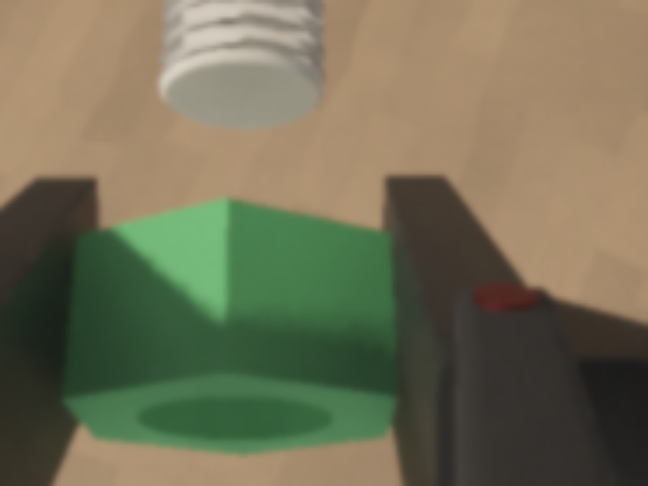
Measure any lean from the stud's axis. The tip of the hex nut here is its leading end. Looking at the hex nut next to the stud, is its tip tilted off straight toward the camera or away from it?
Its tip is tilted off away from the camera.

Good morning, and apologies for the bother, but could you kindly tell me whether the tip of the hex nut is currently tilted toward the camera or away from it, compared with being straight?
Away
